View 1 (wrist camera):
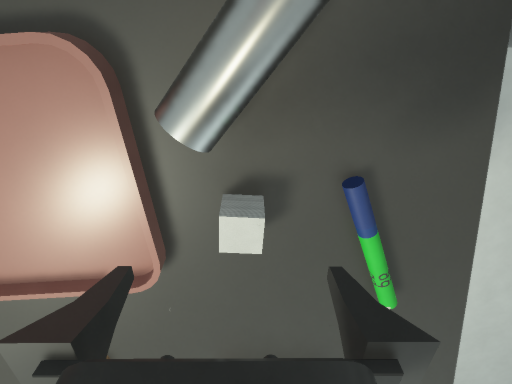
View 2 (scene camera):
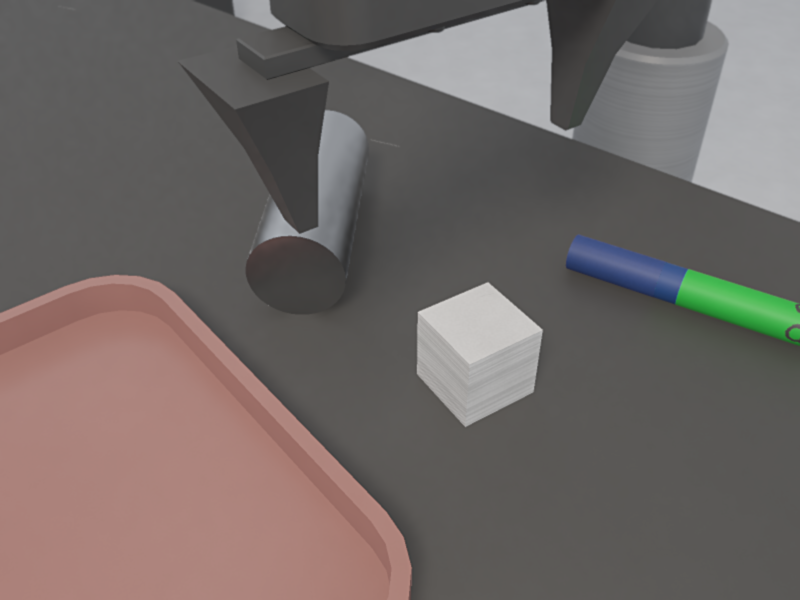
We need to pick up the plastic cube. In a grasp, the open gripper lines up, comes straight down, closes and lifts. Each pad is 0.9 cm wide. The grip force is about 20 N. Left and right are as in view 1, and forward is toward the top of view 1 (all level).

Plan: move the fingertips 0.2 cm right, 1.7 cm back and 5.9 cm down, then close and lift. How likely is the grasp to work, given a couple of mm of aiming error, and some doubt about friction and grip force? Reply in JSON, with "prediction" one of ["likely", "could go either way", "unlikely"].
{"prediction": "likely"}
